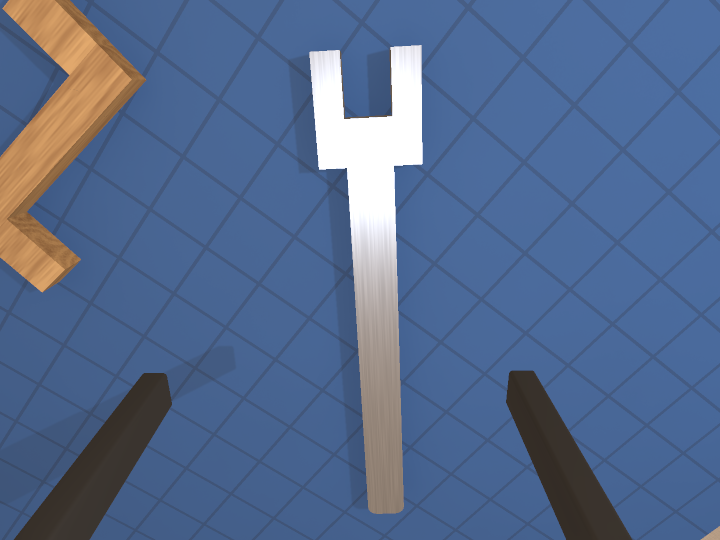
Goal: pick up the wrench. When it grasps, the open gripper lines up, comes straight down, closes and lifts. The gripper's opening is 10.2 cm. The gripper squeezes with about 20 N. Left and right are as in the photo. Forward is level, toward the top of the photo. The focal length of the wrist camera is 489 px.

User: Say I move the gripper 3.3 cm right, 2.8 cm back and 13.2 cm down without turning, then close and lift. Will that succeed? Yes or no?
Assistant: Yes
